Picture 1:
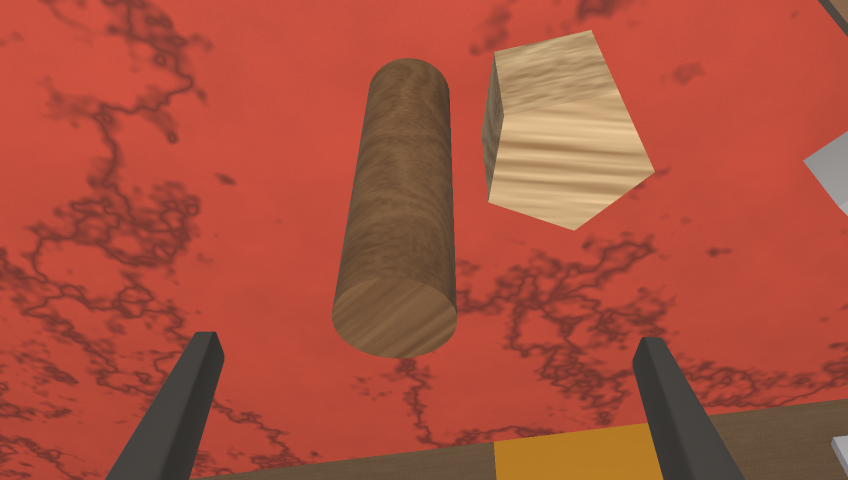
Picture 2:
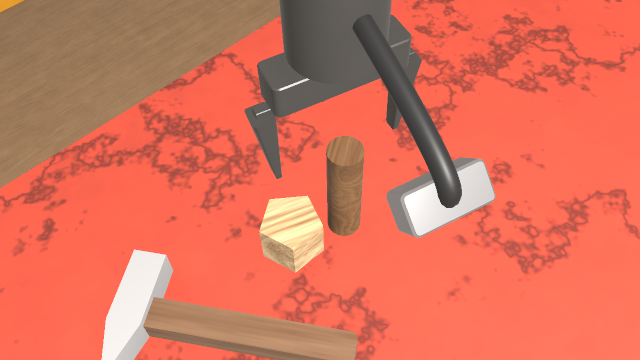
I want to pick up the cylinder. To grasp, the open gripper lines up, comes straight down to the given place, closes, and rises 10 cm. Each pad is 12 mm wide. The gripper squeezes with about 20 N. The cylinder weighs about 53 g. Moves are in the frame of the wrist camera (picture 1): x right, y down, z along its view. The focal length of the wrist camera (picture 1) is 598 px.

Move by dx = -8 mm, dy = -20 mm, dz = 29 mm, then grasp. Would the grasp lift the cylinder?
Yes

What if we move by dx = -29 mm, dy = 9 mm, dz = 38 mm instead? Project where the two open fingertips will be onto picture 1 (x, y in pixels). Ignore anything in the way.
(167, 351) and (497, 356)

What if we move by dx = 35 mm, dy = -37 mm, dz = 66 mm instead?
(383, 208) and (670, 211)
